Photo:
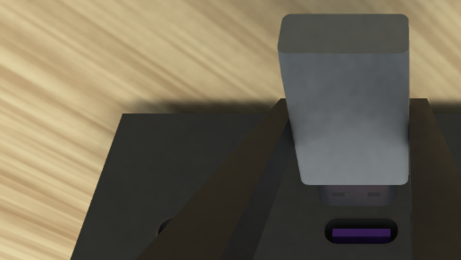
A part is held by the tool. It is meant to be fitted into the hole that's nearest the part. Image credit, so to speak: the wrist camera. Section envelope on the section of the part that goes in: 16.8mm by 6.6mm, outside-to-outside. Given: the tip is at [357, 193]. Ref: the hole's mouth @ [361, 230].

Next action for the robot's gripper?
It's lined up and straight, so slide it straight in.
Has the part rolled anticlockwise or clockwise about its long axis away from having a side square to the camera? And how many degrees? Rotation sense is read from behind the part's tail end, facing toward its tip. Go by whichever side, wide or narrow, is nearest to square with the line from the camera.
7° clockwise
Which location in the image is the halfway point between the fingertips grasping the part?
[354, 110]
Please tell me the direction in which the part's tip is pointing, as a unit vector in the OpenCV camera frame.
[0.00, 0.68, 0.74]
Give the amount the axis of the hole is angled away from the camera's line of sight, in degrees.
30
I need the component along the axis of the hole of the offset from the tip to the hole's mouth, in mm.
15.8
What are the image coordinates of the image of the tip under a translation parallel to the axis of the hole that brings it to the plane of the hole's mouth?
[361, 230]
